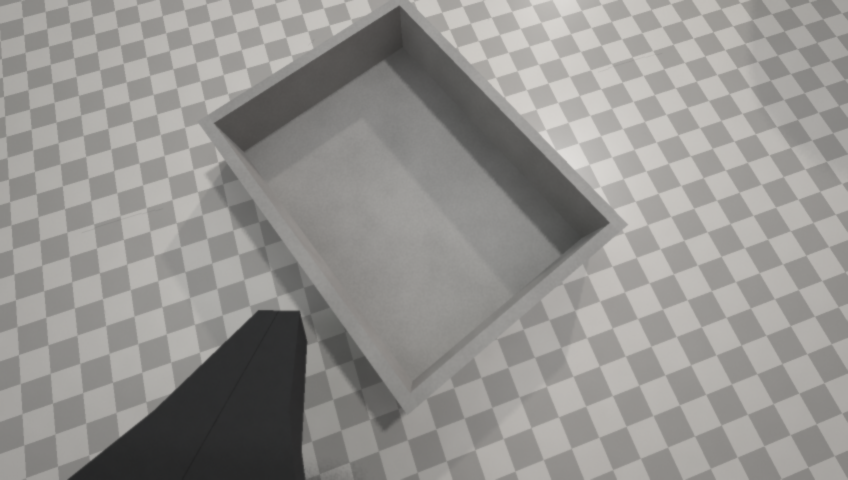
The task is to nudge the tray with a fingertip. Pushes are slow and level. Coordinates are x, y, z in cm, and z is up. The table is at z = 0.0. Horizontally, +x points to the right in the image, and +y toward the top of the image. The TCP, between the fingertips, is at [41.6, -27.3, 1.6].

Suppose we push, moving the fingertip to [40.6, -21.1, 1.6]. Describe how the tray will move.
It slides, and turns clockwise by about 15° (seen from above).

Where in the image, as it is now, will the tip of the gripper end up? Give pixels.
[272, 143]

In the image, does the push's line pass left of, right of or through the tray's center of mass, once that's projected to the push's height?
Left of it
